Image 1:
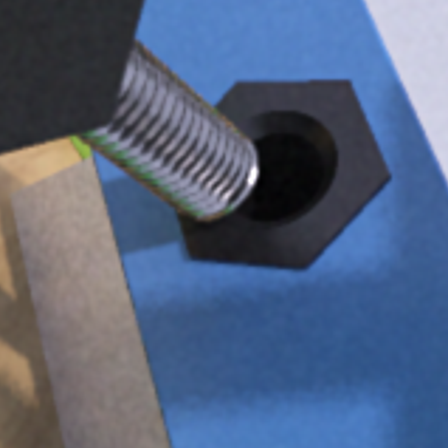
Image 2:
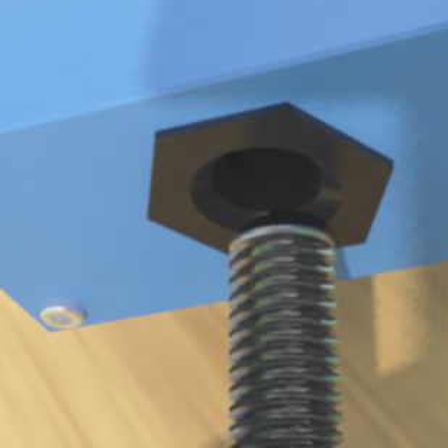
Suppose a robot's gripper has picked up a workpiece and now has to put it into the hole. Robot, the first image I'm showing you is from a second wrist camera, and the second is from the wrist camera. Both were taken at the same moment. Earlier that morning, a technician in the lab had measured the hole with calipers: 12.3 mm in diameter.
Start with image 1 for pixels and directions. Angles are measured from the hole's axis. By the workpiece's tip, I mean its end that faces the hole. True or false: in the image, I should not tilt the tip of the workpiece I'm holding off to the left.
False
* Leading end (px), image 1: (215, 177)
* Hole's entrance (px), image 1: (268, 169)
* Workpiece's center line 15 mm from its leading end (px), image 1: (151, 126)
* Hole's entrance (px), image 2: (266, 194)
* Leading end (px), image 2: (282, 243)
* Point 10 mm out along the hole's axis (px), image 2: (261, 275)
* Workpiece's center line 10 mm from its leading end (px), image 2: (284, 332)
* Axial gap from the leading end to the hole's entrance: 2.3 mm
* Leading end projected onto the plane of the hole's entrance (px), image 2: (282, 225)
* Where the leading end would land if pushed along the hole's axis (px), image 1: (220, 186)
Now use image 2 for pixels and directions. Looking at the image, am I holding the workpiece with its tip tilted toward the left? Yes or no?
Yes
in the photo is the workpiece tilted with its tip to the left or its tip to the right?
left
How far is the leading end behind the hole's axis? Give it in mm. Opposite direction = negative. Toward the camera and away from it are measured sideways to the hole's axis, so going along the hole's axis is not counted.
5.8
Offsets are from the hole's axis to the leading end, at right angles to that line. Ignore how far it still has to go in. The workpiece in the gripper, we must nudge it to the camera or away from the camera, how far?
To the camera, 5.8 mm.
